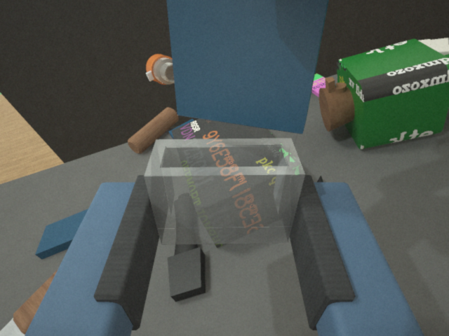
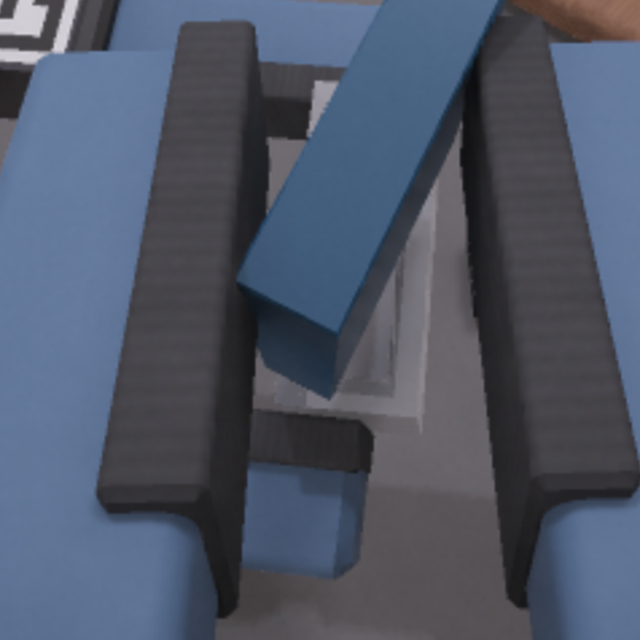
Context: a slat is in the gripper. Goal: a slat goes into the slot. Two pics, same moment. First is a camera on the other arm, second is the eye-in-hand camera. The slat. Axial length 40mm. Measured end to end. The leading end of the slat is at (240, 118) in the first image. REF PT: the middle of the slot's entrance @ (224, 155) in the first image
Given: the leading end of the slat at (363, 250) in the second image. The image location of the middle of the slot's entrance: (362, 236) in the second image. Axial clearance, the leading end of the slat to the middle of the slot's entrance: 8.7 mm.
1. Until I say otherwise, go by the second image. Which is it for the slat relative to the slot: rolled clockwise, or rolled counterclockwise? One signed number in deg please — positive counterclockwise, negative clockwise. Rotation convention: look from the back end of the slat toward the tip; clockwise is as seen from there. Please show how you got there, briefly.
Across its tip, its midline runs from (333, 234) to (395, 266)
Matched to the slot, that would run from (329, 246) to (398, 253)
So it's rolled about 21° clockwise
=> -21

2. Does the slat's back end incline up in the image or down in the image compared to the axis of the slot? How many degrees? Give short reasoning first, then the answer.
Tip at (363, 250)
30 mm back along its center line: (381, 153)
If it were straight, that would be at (333, 145)
The difference has a component of 8.1 px down in the image
At about 14.4 px/mm, that's 8.1 / 14.4 = 0.6 mm
Its back end leans asin(0.6 / 30) = 1° that way, so its tip points up in the image
=> down, 1°

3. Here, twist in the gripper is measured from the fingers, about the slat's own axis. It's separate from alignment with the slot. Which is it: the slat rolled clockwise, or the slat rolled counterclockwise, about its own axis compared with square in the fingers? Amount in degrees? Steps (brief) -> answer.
Across its tip, its midline runs from (333, 234) to (395, 266)
Square in the fingers, that would run from (329, 250) to (398, 249)
So it's rolled about 27° clockwise
=> clockwise, 27°

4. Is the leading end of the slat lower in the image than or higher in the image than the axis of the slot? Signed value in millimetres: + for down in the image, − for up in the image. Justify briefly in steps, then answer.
Tip at (363, 250), slot at (362, 236)
Gap along the axis ≈ 8.7 mm
Pushed straight in, it lands at (369, 270)
Its miss has a component of 34.6 px down in the image
Scale that way ≈ 9.96 px/mm
Offset = 34.6 / 9.96 = 3.5 mm
=> 3.5

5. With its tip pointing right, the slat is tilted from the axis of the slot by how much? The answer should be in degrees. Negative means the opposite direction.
-6

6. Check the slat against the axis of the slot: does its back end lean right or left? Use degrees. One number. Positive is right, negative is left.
6
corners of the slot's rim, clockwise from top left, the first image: (166, 146), (281, 145), (287, 165), (161, 166)
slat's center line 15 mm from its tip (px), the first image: (243, 39)
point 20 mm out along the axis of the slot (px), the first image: (224, 65)
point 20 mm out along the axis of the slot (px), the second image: (345, 177)
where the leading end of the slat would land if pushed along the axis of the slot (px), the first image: (239, 152)

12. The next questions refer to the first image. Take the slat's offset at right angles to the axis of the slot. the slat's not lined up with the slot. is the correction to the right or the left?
to the left

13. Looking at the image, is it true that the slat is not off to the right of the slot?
No
